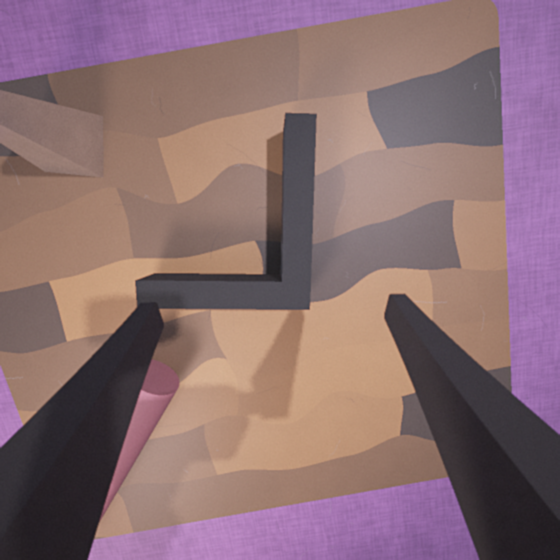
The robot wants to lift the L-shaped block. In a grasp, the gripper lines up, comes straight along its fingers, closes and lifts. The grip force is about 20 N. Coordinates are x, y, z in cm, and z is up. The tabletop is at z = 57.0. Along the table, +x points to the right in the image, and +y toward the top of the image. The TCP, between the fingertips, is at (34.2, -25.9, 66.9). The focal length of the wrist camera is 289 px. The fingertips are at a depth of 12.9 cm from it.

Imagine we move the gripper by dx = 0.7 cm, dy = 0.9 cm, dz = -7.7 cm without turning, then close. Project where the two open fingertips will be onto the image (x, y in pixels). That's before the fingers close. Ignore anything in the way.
(210, 268) and (353, 263)

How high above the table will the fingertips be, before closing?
2.2 cm

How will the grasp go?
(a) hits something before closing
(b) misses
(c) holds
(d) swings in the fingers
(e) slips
a

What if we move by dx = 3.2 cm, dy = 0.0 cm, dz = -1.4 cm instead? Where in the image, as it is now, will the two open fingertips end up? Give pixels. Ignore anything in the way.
(237, 304) and (439, 297)

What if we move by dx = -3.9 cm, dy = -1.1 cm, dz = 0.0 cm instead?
(73, 337) and (298, 328)

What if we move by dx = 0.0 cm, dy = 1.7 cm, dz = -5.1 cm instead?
(190, 262) and (355, 256)

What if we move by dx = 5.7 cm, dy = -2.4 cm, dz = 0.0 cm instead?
(289, 361) and (503, 353)
